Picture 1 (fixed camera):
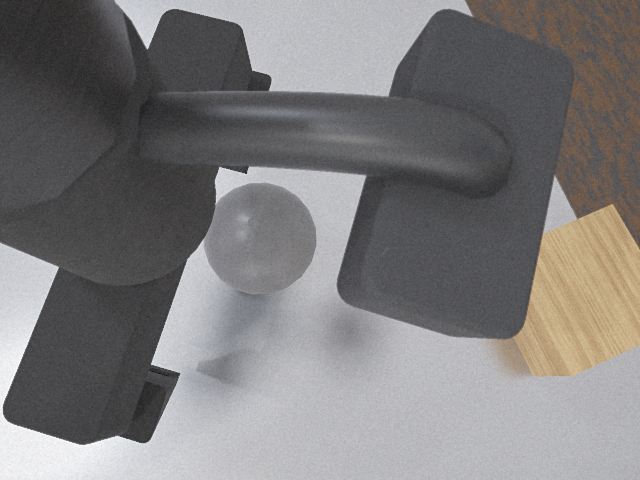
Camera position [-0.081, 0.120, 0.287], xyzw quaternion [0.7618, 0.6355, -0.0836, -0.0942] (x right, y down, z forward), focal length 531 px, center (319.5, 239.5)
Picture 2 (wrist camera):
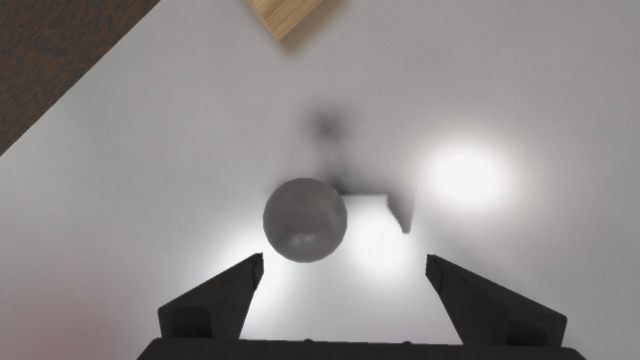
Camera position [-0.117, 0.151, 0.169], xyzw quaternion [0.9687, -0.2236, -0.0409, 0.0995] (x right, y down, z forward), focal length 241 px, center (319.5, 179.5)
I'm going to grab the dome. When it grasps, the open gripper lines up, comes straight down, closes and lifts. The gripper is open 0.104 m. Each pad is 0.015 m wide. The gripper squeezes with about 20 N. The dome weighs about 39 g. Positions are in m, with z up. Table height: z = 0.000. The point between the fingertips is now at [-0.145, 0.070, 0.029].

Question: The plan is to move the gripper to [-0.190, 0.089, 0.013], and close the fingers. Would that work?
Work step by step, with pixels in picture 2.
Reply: Open fingertips: [204, 252] and [347, 253]
Their height above the table: 0.013 m
Way in: clear.
The fingers overlap it by 0.016 m from their tips.
They meet a corner or a slope.
That's too steep for friction to hold.
Answer: No.
